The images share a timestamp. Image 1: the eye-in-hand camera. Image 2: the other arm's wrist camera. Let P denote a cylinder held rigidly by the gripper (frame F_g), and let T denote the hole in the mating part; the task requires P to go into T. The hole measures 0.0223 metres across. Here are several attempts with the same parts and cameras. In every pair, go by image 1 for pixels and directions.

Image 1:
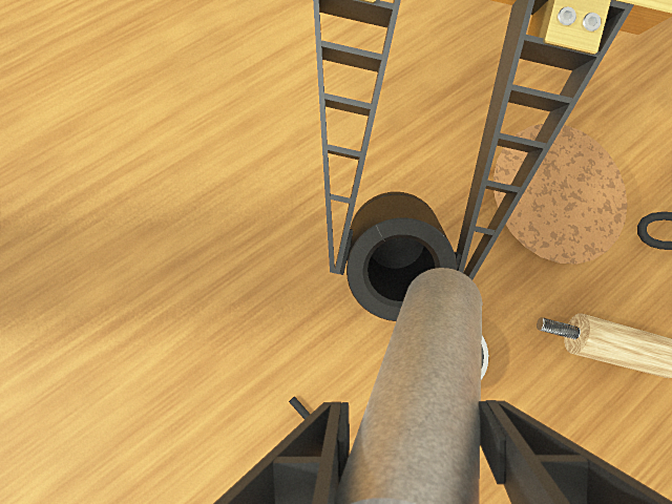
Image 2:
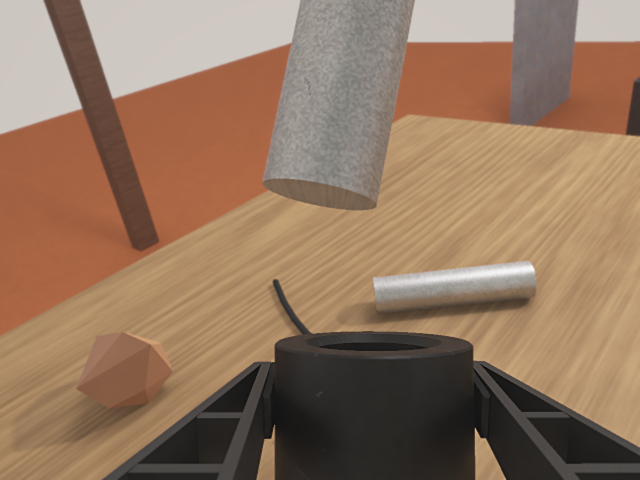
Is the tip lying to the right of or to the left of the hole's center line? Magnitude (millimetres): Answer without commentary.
9.5 mm right
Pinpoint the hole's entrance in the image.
(401, 271)
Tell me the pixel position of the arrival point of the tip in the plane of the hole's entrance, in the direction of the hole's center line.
(431, 271)
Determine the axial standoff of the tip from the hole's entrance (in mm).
26.9

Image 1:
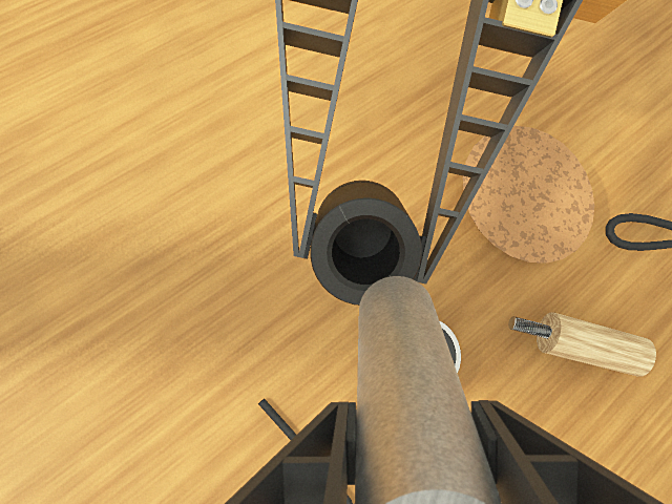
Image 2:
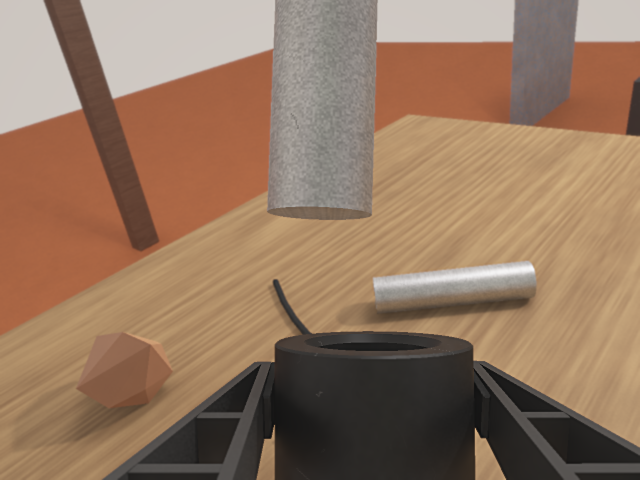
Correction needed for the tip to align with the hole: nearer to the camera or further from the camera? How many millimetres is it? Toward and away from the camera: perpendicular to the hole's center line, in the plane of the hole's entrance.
11.9 mm nearer
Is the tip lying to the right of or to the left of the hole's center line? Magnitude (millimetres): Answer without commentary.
5.3 mm right
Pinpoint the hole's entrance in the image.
(365, 253)
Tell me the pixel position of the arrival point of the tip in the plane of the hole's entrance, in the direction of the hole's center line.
(389, 284)
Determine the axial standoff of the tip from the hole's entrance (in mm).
24.8

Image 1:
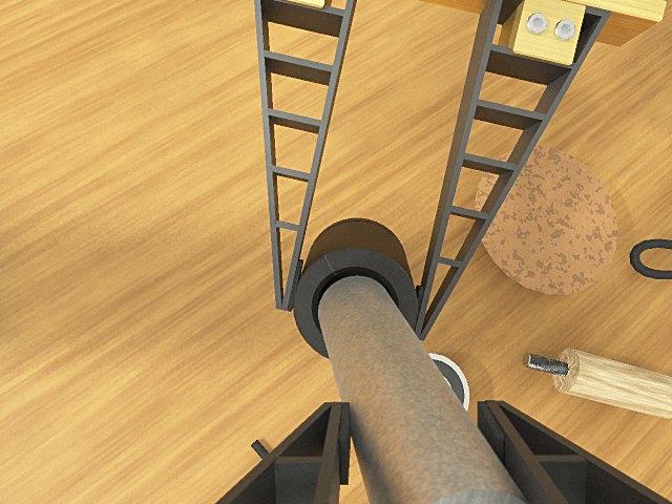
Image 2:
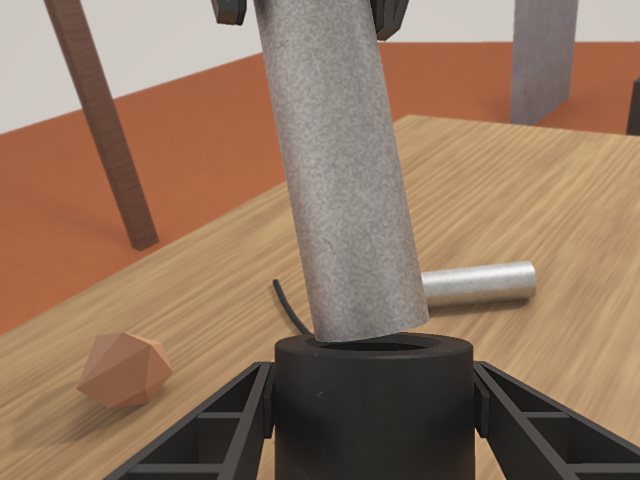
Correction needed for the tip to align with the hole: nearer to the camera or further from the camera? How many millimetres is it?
0.1 mm further
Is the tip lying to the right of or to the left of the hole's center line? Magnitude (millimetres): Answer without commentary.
0.1 mm right
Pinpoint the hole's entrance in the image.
(355, 308)
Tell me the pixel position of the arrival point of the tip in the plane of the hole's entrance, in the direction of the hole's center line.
(355, 308)
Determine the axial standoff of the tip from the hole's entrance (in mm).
2.4
